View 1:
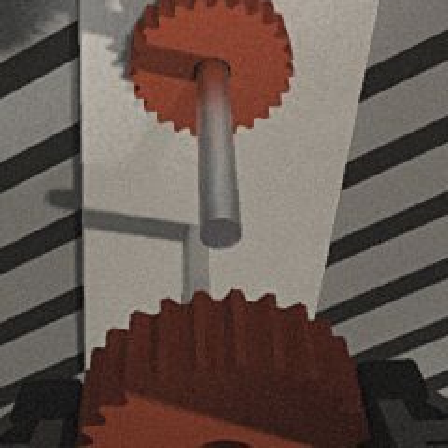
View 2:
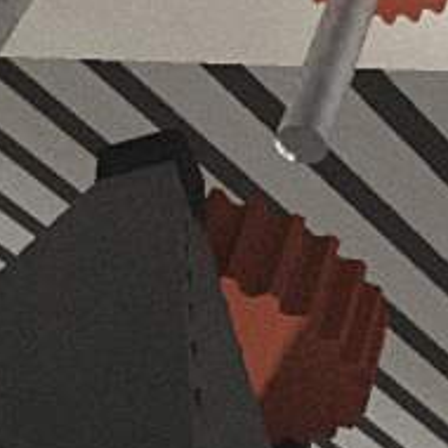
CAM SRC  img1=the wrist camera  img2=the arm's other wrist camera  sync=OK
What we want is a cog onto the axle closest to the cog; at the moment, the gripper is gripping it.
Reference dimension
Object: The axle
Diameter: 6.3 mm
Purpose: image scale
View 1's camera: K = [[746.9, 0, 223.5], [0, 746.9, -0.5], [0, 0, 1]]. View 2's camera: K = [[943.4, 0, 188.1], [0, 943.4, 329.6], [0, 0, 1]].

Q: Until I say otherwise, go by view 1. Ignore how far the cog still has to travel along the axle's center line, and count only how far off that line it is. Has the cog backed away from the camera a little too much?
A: Yes

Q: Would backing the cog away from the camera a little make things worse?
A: Yes

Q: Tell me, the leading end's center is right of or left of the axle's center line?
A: left

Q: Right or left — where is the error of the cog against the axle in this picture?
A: Left

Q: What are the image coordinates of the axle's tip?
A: (220, 234)

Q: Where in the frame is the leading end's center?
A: (220, 381)

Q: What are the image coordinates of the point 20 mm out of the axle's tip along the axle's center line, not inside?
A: (227, 357)

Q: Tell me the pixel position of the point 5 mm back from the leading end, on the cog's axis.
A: (222, 422)

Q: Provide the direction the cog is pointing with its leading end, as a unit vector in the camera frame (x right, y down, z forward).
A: [-0.04, -0.48, 0.88]

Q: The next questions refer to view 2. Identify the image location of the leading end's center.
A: (235, 291)

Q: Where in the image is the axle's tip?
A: (301, 144)

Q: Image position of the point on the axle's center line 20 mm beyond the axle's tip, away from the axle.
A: (252, 278)

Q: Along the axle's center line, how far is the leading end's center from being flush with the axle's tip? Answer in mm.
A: 23 mm

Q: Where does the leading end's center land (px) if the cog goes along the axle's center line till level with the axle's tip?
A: (291, 139)

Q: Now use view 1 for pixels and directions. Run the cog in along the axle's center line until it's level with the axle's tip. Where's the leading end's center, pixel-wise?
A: (214, 239)
